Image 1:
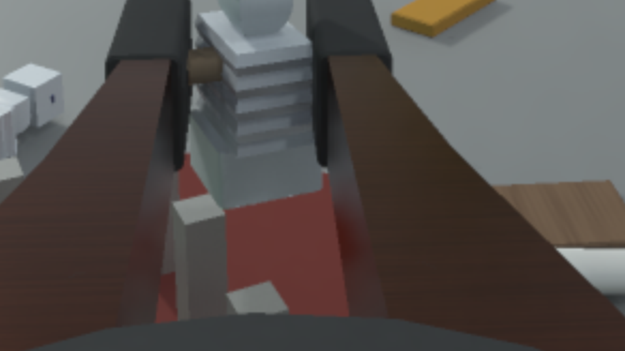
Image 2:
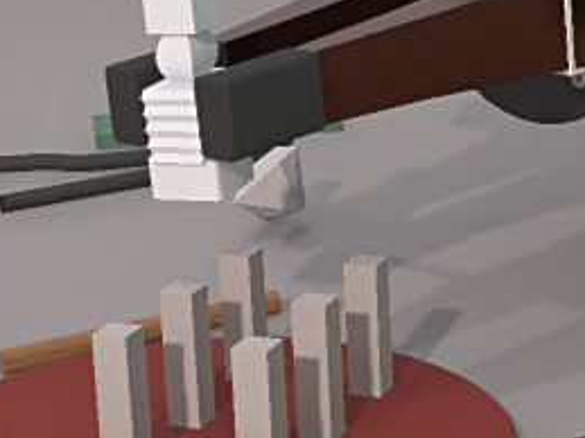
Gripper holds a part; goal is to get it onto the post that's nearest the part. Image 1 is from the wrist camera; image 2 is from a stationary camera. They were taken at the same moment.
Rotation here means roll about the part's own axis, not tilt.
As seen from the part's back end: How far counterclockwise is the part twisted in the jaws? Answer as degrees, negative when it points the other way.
19

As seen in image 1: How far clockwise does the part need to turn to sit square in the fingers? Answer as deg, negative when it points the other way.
19

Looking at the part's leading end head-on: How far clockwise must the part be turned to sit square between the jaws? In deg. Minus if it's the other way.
-19

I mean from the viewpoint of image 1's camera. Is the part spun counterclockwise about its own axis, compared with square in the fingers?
Yes
